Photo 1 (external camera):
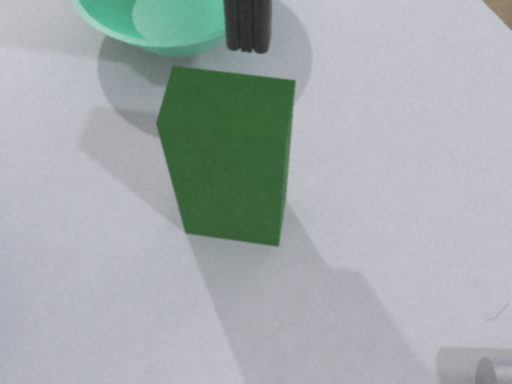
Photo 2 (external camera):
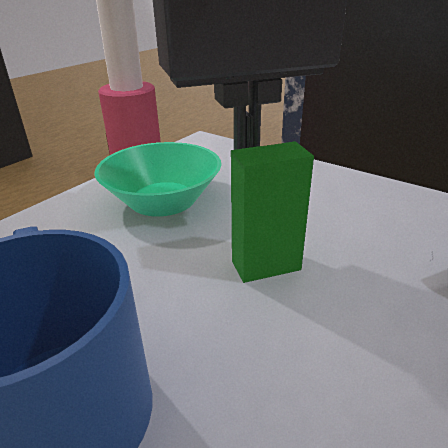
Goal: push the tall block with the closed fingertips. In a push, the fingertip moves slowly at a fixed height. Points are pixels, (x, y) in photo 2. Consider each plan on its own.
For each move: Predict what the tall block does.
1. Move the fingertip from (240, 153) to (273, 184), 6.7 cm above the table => It starts to tip over.
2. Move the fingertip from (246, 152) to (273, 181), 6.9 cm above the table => It starts to tip over.
